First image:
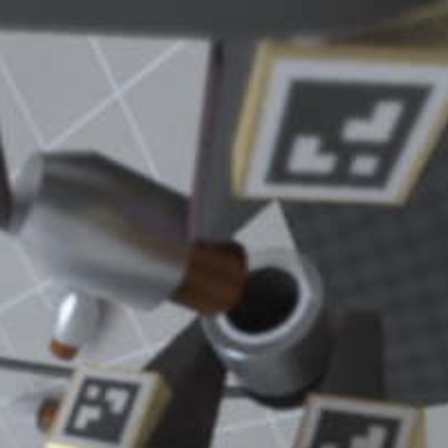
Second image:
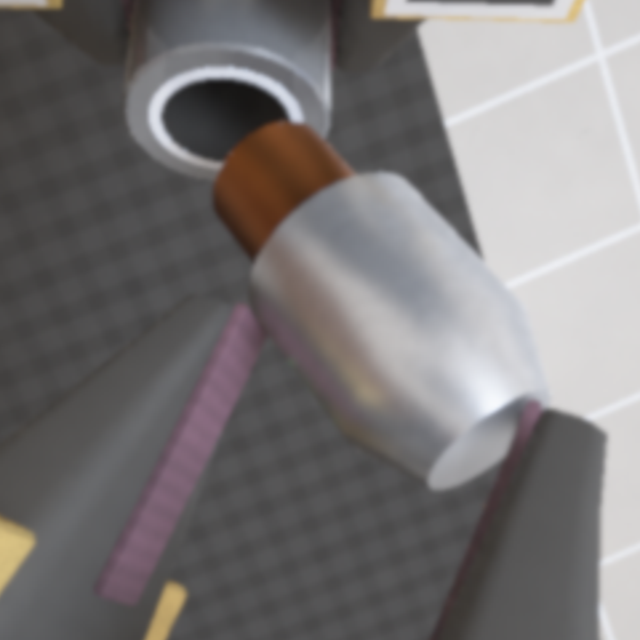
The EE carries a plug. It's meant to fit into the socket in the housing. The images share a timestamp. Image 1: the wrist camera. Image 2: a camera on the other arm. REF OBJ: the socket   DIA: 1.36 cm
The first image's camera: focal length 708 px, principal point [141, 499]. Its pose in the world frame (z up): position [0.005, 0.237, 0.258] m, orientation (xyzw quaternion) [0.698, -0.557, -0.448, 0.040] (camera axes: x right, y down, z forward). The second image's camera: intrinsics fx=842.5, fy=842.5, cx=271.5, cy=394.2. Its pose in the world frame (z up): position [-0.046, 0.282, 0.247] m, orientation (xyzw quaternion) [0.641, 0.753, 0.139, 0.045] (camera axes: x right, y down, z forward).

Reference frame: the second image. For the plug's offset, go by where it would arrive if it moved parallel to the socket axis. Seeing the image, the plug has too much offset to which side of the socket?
The right

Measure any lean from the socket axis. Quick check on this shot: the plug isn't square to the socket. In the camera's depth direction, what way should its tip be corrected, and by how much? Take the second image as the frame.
Toward the camera, 14°

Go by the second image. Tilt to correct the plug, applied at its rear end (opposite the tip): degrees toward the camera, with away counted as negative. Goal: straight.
-14°

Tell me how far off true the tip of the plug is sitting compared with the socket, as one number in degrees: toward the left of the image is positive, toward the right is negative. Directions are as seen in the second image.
31°

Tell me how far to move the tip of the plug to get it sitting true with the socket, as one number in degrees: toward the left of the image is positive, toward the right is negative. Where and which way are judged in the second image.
-31°

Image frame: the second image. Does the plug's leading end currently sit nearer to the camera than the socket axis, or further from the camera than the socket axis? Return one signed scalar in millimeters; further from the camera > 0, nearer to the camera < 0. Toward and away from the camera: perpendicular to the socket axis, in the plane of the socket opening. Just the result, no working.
-0.6

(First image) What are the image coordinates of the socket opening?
[261, 300]

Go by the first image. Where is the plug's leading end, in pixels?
[231, 283]

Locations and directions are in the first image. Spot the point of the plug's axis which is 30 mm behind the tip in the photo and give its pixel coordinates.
[68, 214]

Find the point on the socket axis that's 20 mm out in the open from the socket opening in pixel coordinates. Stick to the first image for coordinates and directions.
[226, 227]

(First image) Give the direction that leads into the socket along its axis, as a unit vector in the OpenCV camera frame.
[0.40, 0.29, 0.87]

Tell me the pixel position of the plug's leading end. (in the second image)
[258, 166]

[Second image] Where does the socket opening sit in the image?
[226, 123]

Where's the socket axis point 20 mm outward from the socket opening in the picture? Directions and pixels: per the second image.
[215, 295]

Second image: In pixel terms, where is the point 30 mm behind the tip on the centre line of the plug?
[437, 379]

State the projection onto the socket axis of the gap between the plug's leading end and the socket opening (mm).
5.5 mm

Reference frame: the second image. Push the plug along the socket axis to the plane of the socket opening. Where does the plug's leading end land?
[260, 121]

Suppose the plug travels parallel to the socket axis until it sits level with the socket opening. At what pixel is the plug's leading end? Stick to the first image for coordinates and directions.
[240, 301]
